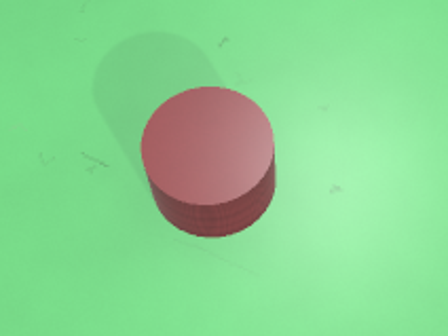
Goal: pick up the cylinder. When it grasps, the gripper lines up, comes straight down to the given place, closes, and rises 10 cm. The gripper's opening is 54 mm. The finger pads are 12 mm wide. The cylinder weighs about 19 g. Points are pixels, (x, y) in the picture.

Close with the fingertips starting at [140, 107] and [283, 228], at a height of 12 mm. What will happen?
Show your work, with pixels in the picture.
Way in: clear.
The fingers overlap it by 10 mm from their tips.
Width at the pads: 34 mm
Once gripped, the pads press on it head-on.
Weight: about 19 g
Center of mass: [210, 162], 1 mm horizontally from the middle of where it's gripped
The pads can hold that.
Answer: It's held firmly, and lifts cleanly.
